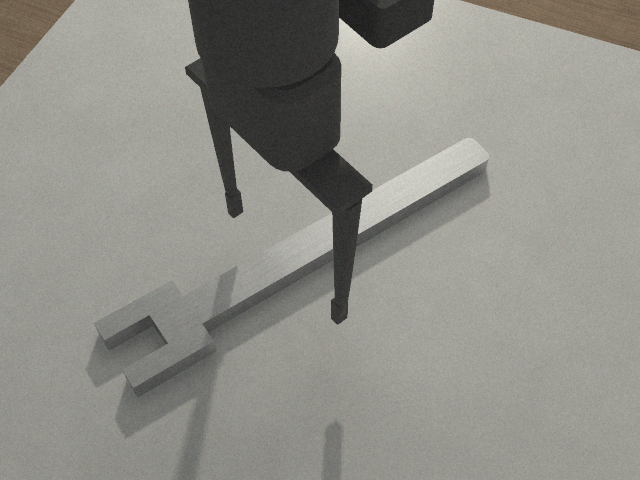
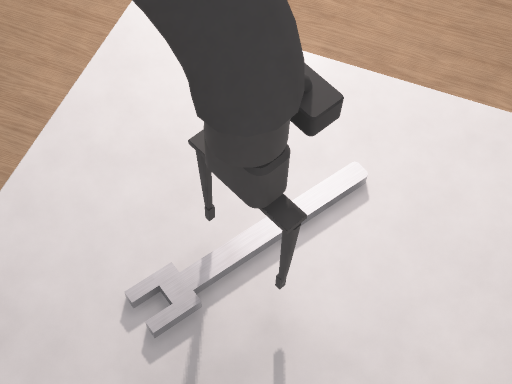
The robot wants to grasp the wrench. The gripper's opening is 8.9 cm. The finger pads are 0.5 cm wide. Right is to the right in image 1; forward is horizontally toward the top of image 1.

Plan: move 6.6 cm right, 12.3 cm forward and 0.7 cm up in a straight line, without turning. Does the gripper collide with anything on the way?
No.
